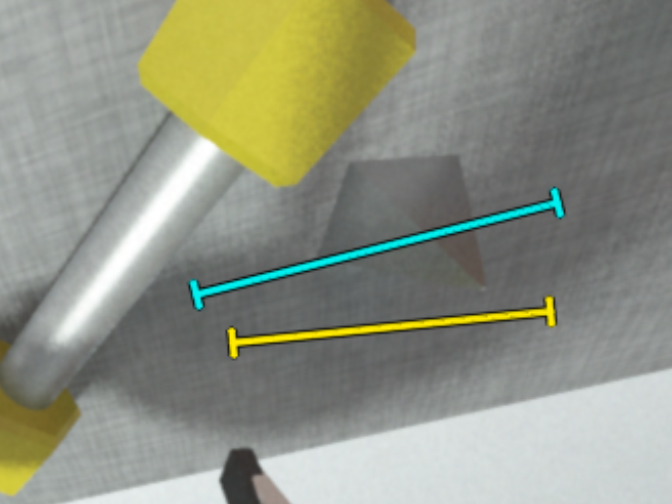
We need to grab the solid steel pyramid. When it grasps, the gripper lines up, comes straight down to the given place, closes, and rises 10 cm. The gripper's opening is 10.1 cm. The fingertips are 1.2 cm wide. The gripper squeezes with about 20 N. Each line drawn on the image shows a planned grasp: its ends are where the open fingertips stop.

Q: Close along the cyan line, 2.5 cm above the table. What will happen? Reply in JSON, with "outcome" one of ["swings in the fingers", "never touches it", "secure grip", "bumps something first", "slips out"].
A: {"outcome": "secure grip"}
